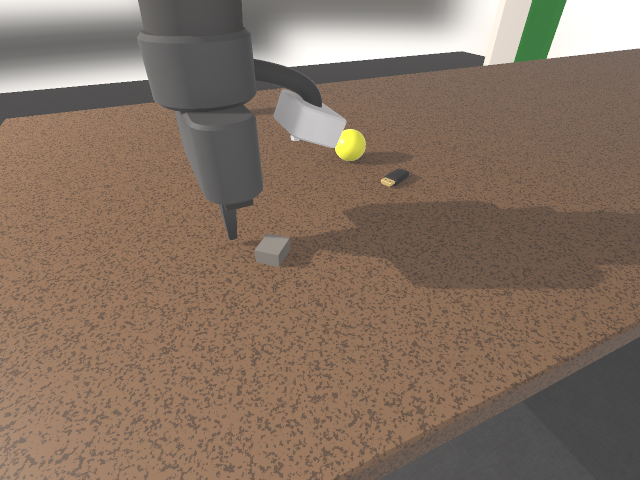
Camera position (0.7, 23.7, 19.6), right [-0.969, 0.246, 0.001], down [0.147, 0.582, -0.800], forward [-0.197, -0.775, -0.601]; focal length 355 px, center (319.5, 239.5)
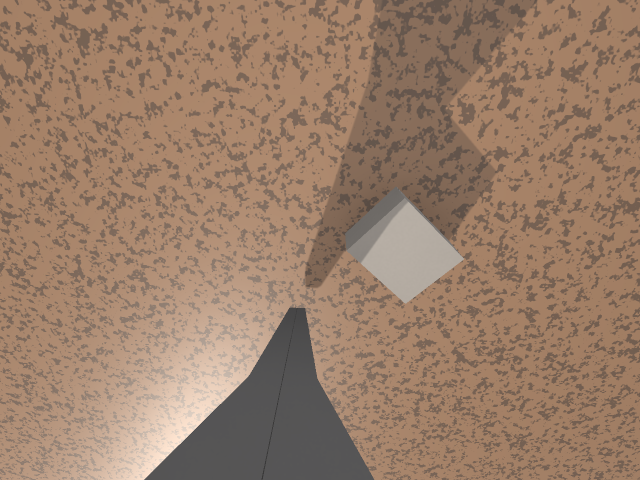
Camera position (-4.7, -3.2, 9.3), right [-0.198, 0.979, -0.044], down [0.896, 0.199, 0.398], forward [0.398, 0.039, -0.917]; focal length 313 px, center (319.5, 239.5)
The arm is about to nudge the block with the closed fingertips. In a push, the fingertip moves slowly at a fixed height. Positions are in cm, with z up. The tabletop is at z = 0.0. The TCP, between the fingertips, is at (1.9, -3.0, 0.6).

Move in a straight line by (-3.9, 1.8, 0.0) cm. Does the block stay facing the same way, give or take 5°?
No.

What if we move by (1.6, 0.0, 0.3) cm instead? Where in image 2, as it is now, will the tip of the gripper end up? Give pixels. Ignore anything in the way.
(289, 356)

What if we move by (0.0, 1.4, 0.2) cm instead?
(338, 326)
